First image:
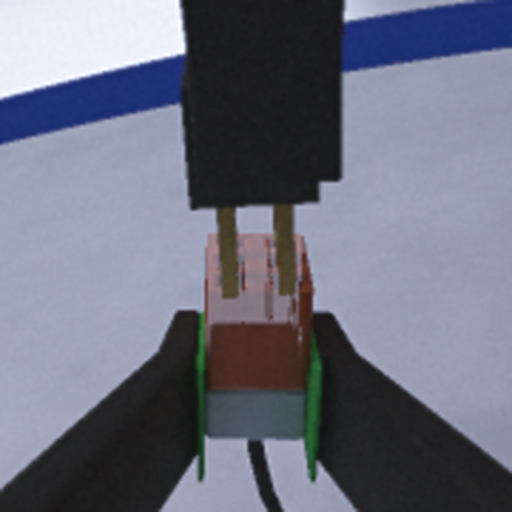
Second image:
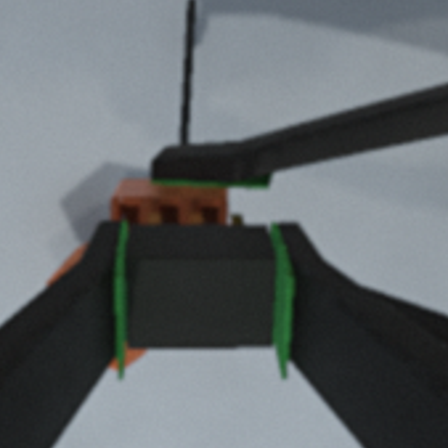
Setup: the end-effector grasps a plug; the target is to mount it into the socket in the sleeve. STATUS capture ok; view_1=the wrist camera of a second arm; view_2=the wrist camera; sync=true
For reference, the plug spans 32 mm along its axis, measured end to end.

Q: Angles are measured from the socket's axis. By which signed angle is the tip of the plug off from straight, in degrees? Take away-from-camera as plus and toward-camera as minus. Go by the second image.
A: -3°
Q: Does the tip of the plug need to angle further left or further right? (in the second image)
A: Further right
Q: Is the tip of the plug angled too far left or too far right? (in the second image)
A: Too far left
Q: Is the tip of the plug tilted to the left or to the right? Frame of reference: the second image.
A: The tip is tilted to the left.
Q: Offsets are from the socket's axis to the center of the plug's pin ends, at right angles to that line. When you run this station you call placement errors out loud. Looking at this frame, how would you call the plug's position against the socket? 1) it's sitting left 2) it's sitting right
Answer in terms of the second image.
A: 2
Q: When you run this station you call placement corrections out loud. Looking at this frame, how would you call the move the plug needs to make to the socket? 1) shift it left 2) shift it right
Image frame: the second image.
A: 1
